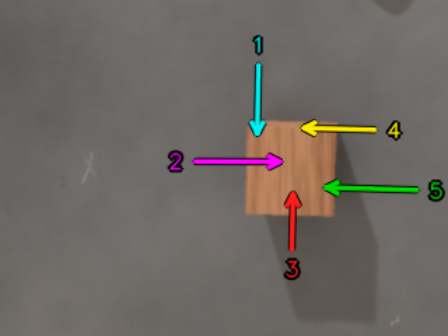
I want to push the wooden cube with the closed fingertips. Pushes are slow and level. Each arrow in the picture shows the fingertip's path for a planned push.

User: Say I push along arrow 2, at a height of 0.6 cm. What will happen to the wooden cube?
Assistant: It slides along with almost no turn.
